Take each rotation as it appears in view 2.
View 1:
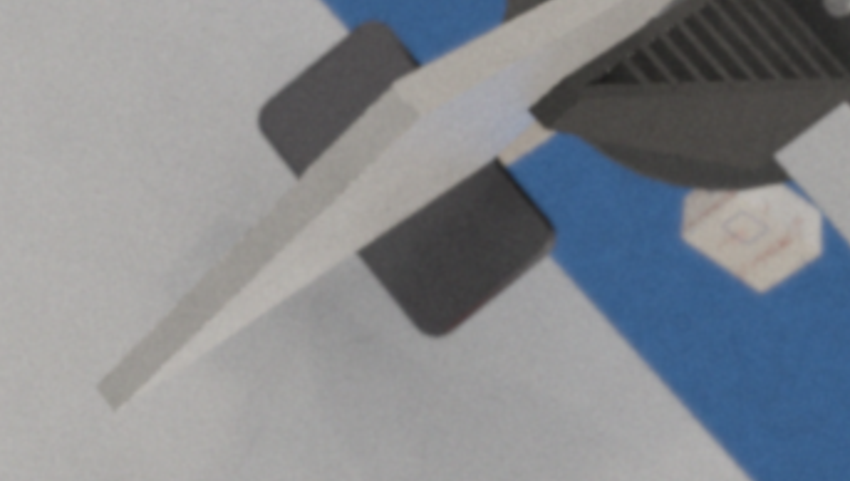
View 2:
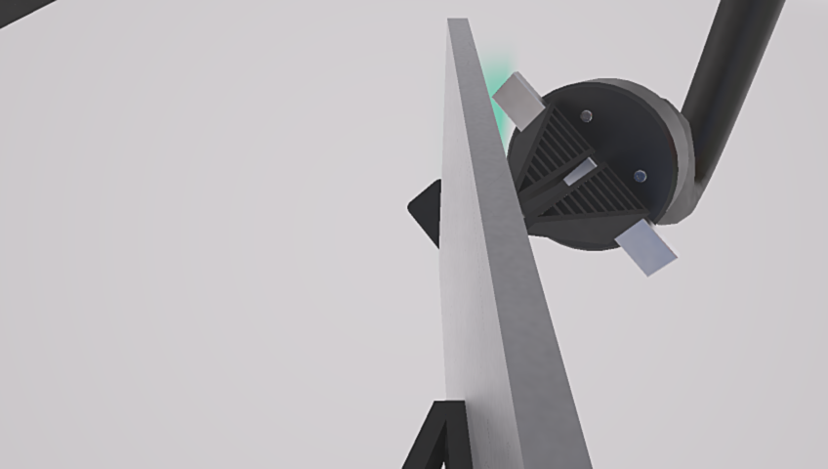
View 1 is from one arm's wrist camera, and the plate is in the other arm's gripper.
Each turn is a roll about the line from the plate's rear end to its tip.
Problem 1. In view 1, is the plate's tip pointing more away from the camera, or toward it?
Toward
